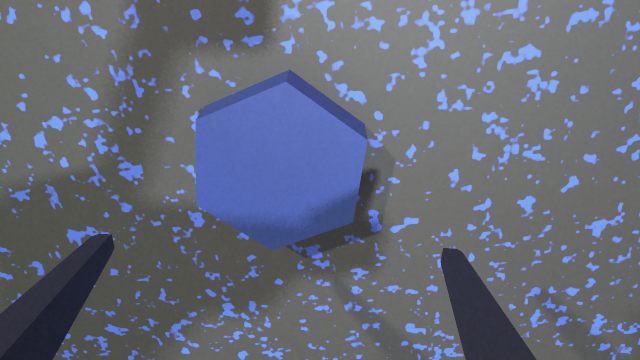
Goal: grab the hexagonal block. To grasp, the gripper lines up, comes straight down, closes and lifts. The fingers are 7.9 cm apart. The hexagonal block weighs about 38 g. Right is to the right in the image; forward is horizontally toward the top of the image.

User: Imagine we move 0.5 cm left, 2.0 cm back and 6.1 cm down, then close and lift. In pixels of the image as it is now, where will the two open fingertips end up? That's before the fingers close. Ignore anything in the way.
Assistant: (177, 187) and (388, 196)

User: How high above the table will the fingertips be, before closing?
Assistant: 0.8 cm

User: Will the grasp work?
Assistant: Yes.

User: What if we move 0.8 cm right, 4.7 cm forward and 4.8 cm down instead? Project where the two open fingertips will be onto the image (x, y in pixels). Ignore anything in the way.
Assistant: (177, 5) and (456, 16)

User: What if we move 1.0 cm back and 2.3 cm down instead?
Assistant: (152, 220) and (421, 231)
